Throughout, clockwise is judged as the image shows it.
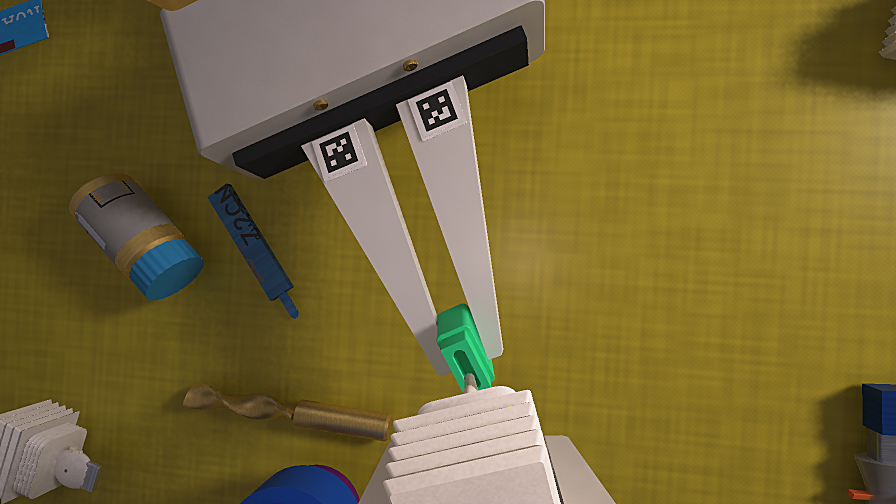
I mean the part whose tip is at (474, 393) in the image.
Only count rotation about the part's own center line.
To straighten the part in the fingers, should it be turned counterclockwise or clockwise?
Clockwise
